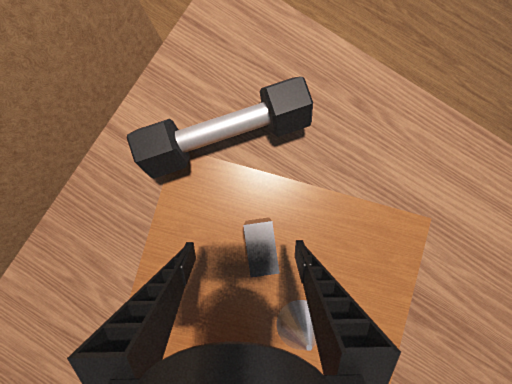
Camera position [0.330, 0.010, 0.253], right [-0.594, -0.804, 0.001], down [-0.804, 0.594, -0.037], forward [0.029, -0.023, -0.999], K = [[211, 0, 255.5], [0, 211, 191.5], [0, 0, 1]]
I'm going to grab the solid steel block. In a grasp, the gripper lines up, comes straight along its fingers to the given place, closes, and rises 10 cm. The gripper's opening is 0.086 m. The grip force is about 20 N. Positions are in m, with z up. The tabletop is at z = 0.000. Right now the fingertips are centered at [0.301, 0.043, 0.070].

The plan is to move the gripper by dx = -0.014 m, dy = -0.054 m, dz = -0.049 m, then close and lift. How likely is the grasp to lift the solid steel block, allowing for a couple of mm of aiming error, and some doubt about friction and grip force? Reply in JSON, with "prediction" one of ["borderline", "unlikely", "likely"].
{"prediction": "unlikely"}

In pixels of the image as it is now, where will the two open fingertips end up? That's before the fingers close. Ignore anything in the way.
[255, 220] and [333, 219]
